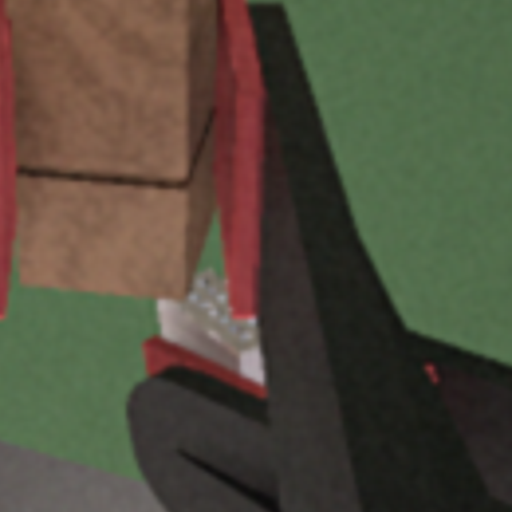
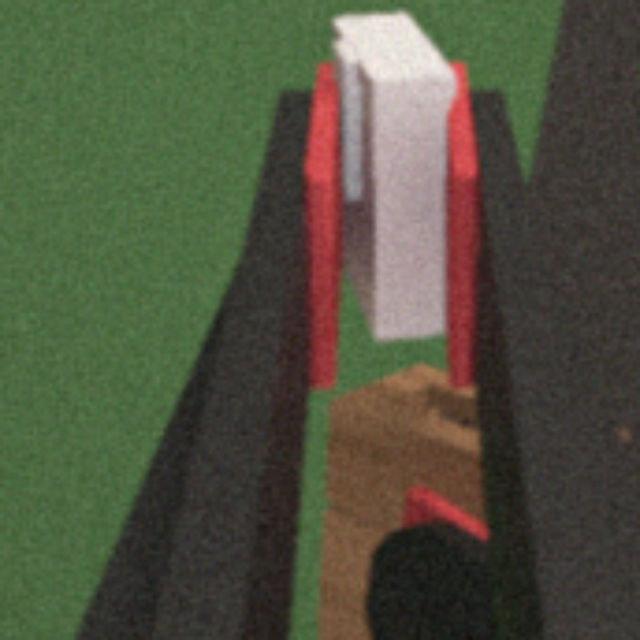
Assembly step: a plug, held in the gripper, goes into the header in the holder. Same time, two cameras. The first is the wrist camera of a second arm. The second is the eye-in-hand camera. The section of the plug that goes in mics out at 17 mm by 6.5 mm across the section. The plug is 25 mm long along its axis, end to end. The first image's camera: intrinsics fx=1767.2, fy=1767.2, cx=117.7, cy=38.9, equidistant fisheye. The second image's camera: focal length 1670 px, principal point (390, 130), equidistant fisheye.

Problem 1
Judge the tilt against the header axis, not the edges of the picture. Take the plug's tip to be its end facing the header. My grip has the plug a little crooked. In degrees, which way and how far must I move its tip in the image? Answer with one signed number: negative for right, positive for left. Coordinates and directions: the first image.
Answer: -8°
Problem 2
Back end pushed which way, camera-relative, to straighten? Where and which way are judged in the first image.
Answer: Away from the camera.
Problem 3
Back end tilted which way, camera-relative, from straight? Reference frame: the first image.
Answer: Toward the camera.
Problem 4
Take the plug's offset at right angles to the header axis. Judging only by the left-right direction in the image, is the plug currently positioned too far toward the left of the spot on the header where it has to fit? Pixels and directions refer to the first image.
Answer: No
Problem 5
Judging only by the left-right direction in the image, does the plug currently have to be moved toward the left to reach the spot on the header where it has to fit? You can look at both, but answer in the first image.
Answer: Yes
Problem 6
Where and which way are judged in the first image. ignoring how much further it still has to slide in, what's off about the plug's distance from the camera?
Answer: it's too far
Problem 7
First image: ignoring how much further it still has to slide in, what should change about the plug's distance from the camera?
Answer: make it closer
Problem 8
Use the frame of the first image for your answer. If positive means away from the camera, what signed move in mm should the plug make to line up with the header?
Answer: -4.1 mm
